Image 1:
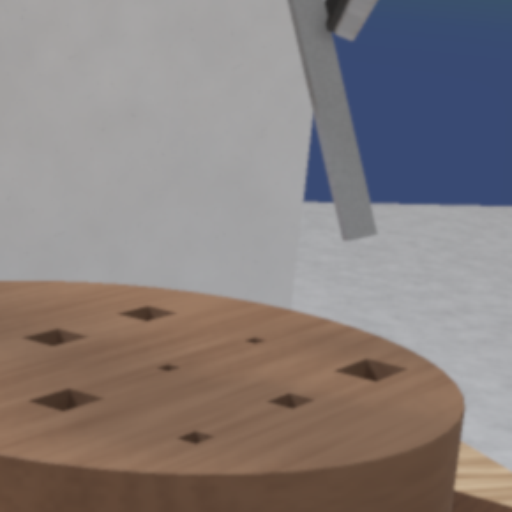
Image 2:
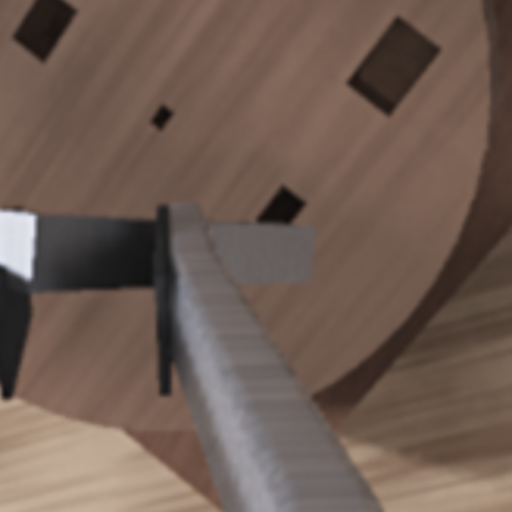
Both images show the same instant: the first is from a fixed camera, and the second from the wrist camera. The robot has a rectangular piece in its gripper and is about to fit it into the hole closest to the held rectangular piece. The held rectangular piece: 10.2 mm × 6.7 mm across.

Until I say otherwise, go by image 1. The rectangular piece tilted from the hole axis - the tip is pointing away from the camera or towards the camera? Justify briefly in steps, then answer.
If it were straight, the rectangular piece would be seen about 79° from end-on
It's seen about 88° from end-on
Its tail end leans 88 - 79 = 9° away from the camera, so its tip points towards the camera
Final answer: towards
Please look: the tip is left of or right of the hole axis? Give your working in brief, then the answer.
Tip at [359, 237], hole at [291, 400]
Gap along the axis ≈ 38.8 mm
Pushed straight in, it lands at [340, 403]
Its miss has a component of 49.2 px right
Scale that way ≈ 4.39 px/mm
Offset = 49.2 / 4.39 = 11.2 mm
Final answer: right
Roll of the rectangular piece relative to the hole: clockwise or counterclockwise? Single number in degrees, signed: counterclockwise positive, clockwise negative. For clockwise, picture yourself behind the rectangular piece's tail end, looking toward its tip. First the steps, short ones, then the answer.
Across its tip, its midline runs from [345, 241] to [374, 234]
Matched to the hole, that would run from [347, 240] to [372, 235]
So it's rolled about 36° counterclockwise
Final answer: 36
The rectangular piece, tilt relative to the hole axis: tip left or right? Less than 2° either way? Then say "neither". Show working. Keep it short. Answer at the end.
Tip at [359, 237]
50 mm back along its center line: [309, 19]
If it were straight, that would be at [386, 13]
The difference has a component of 75.9 px left
At about 4.55 px/mm, that's 75.9 / 4.55 = 16.7 mm
Its tail end leans asin(16.7 / 50) = 20° that way, so its tip points right
Final answer: right
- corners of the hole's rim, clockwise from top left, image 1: [266, 401], [289, 393], [315, 399], [292, 408]
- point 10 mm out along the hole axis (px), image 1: [295, 358]
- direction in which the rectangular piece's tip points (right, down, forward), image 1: [0.23, 0.97, 0.03]
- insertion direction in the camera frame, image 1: [-0.10, 0.97, 0.21]
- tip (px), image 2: [297, 252]
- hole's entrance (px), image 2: [280, 211]
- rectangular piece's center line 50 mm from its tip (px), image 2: [141, 252]
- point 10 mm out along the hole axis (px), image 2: [271, 221]
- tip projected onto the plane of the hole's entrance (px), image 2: [332, 212]
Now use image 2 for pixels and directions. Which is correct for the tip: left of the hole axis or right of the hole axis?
right
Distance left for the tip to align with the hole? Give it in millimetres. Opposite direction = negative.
11.4
